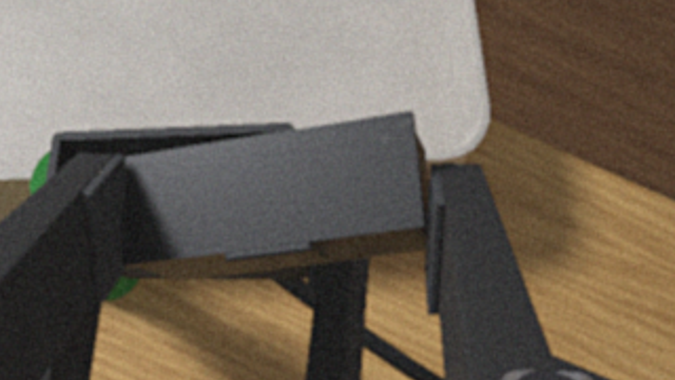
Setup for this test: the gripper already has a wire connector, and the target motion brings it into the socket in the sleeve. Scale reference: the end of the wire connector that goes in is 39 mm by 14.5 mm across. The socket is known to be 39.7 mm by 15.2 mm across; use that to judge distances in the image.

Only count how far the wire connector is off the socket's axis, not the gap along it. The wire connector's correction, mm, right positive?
-24 mm
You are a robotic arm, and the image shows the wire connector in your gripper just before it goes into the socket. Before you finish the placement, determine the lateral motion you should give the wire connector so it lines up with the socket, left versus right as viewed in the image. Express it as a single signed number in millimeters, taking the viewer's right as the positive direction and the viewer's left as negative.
-24 mm
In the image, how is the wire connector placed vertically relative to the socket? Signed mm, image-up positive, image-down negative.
-10 mm
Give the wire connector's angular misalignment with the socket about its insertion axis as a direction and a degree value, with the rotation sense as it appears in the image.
anticlockwise 7.0 deg
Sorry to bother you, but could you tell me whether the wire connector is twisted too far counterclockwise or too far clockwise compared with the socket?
Counterclockwise
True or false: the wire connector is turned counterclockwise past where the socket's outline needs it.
True
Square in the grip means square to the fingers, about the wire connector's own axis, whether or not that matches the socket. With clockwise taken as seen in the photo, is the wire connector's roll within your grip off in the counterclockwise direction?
Yes
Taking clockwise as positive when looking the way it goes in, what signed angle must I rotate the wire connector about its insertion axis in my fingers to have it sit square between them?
7.2°
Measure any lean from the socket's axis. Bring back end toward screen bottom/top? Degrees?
Toward screen top, 4.6°
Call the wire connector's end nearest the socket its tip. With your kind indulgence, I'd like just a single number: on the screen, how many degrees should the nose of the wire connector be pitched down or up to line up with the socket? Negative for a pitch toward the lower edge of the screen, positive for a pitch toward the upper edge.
-4.6°
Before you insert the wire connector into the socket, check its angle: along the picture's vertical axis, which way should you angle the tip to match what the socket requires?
Down
